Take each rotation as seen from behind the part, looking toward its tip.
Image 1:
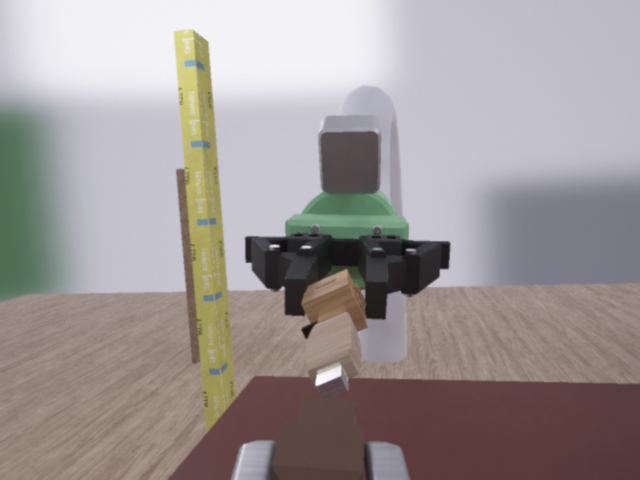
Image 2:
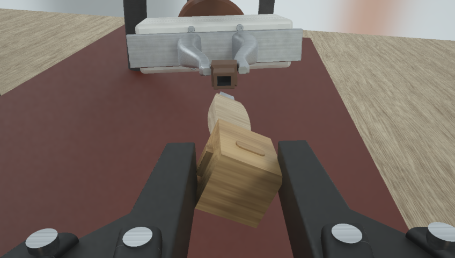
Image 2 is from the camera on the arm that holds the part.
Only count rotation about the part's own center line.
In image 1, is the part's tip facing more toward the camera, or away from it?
toward
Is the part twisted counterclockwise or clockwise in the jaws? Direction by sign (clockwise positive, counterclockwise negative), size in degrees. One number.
+25
